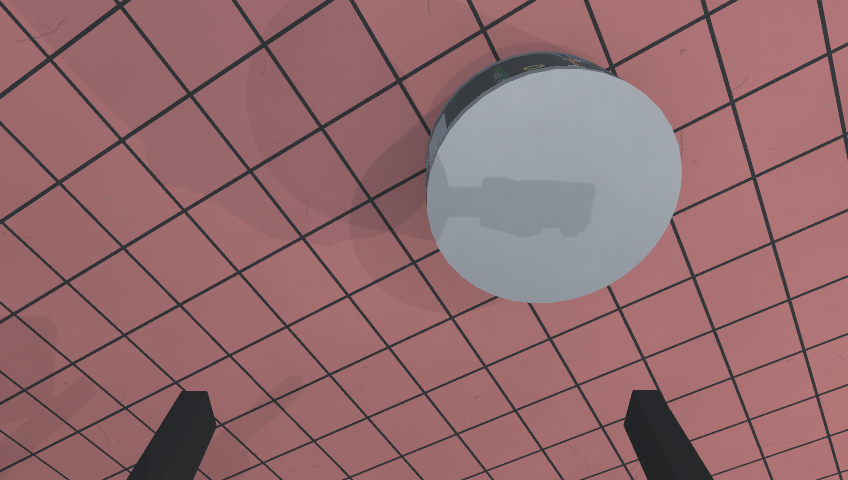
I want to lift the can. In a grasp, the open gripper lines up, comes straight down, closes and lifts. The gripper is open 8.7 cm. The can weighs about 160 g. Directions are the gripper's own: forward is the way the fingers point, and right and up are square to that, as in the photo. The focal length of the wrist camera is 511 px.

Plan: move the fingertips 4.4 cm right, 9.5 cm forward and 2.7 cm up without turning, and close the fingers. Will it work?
Yes

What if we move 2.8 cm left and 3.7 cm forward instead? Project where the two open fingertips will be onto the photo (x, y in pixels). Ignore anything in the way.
(157, 305) and (475, 305)

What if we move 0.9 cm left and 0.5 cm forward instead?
(179, 392) and (579, 391)

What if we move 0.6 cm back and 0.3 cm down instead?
(204, 440) and (635, 439)

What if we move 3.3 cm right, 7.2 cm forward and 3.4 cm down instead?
(390, 325) and (629, 325)

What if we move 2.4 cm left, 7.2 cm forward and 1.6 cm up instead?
(207, 200) and (480, 200)

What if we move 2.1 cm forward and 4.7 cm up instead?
(204, 160) and (635, 160)
